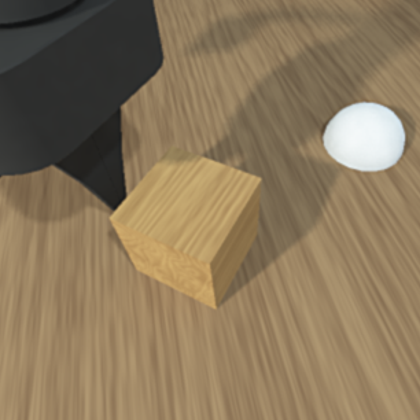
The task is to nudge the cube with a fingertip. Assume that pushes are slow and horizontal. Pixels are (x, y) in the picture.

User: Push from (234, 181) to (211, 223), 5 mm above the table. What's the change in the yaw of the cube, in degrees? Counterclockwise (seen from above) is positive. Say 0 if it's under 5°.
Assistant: 0
